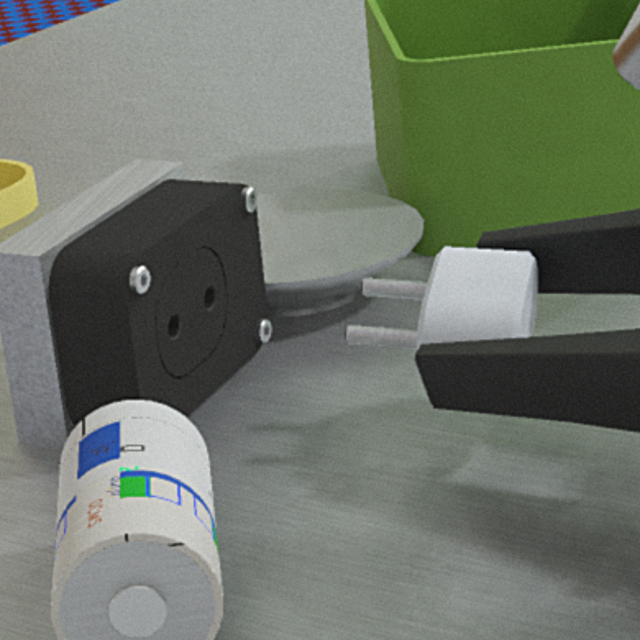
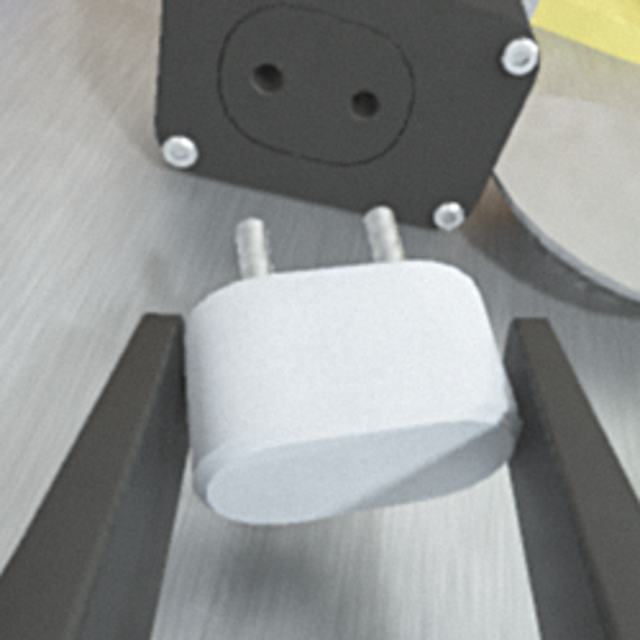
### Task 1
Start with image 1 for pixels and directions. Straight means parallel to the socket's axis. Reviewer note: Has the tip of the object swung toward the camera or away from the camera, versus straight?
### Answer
The tip has swung 11° toward the camera.

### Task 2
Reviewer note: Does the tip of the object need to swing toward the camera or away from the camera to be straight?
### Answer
The tip needs to swing 11° away from the camera.

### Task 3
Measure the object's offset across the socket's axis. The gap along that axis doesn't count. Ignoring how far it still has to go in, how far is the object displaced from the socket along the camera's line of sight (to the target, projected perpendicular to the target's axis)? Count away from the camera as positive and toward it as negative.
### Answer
-1.8 mm

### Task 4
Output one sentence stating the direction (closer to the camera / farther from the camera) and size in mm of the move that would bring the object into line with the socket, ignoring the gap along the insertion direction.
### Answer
Move it 1.8 mm farther from the camera.

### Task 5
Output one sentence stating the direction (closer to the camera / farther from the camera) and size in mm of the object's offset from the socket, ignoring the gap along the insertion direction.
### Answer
The object is 1.8 mm closer to the camera.

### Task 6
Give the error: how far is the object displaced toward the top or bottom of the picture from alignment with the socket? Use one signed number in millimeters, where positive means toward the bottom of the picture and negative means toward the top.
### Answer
-4.3 mm

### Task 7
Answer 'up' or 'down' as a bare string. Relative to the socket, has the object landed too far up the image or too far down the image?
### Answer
up
